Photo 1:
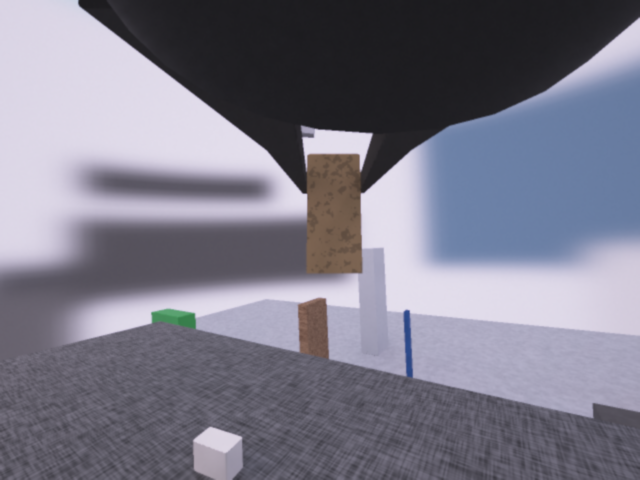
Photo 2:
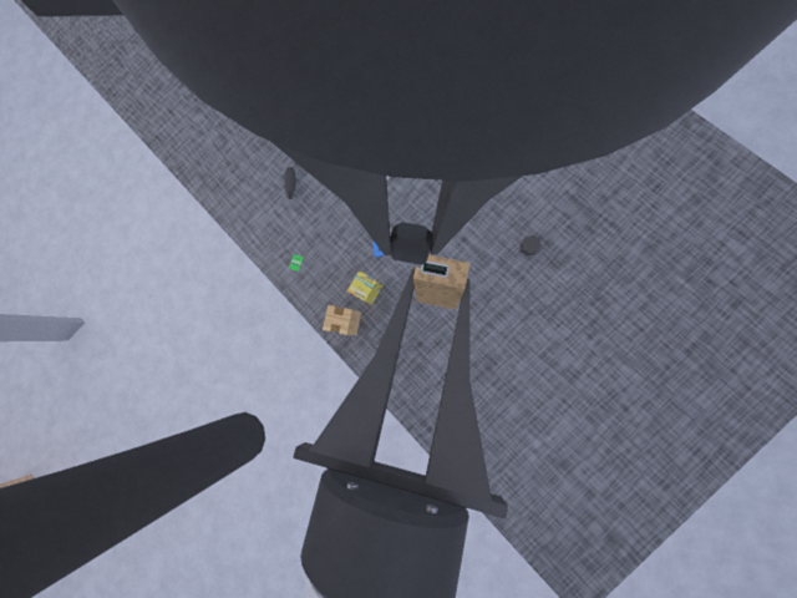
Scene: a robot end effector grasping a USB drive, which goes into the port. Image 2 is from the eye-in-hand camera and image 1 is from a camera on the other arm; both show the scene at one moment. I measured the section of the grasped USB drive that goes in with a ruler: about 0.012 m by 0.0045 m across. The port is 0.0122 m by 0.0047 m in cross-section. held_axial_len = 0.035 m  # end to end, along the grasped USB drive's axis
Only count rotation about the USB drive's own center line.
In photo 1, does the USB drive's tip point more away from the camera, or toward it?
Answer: toward
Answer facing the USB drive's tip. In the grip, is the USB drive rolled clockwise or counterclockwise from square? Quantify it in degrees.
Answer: counterclockwise, 12°
